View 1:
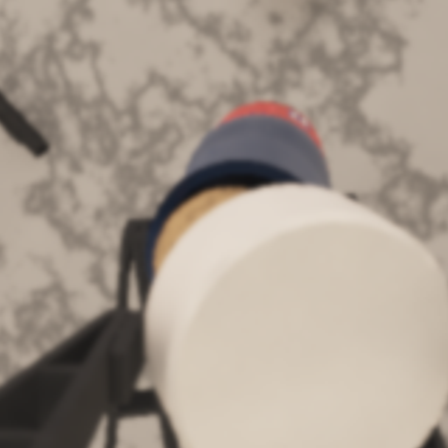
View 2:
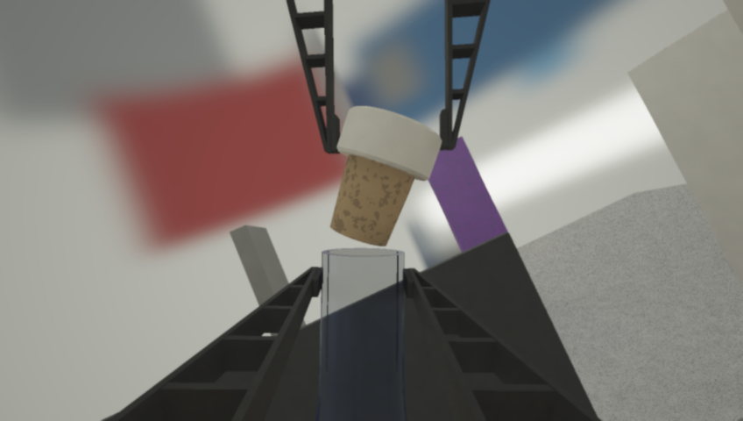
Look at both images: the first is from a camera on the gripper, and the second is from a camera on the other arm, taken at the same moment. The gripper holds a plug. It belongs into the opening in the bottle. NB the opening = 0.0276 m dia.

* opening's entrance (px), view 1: (241, 254)
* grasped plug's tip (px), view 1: (226, 258)
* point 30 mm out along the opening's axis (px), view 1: (229, 299)
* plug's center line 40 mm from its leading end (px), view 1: (310, 351)
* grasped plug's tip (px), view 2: (358, 235)
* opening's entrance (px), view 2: (363, 251)
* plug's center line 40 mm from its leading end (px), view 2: (391, 137)
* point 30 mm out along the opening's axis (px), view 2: (364, 175)
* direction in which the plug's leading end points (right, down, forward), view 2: [-0.32, 0.94, 0.08]
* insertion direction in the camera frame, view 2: [-0.01, 1.00, -0.04]
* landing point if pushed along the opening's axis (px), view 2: (358, 251)
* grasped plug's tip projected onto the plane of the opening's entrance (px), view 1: (228, 250)
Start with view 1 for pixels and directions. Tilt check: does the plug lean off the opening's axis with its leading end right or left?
left
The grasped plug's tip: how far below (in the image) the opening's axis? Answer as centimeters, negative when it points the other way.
-0.1
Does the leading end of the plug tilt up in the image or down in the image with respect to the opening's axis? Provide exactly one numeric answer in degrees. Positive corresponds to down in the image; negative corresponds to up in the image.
-5
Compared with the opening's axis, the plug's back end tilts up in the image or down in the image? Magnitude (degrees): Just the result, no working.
down, 5 degrees
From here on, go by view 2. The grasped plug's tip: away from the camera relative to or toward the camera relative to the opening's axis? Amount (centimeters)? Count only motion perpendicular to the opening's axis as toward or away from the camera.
away, 0.1 cm
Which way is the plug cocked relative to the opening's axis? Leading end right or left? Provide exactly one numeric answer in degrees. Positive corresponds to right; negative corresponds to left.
-18
